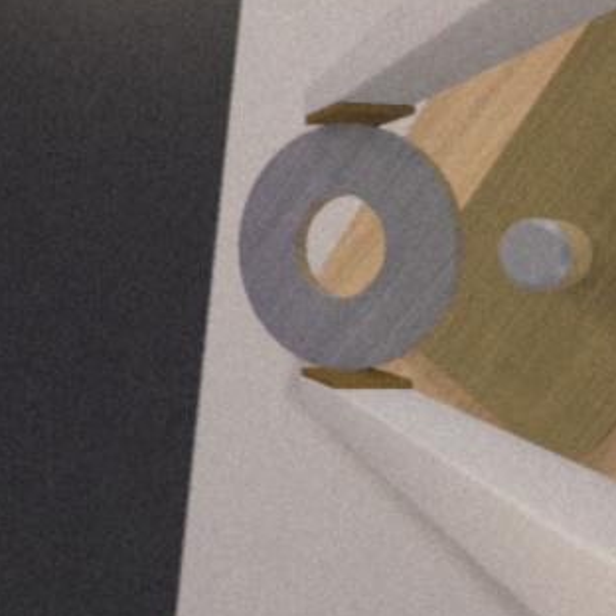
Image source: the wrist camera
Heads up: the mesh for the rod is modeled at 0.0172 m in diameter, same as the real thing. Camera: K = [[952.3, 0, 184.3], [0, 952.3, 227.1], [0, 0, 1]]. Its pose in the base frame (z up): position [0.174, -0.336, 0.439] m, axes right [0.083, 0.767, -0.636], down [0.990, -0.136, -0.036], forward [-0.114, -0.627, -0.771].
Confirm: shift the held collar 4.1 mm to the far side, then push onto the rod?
Not yet. That move goes the wrong way. Shift the held collar 4.1 mm to the near side. Then guide it straight on.

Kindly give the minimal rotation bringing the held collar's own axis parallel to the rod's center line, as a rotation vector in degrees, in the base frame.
[0, 0, 0]

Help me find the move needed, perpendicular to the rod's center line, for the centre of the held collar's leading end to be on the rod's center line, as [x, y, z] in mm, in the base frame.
[0.7, 4.1, 0.0]

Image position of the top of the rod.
[530, 254]

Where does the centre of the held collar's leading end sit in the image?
[350, 246]

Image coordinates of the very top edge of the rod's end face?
[532, 224]

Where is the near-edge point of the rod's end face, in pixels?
[561, 255]

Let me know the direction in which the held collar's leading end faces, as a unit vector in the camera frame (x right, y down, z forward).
[0.64, 0.04, 0.77]

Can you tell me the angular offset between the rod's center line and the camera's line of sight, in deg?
20°

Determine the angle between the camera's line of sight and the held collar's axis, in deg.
30°

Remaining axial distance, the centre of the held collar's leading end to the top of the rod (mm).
77.5 mm

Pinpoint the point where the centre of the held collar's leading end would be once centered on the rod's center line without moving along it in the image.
[371, 247]

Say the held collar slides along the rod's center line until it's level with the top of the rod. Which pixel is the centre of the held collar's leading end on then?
[513, 253]
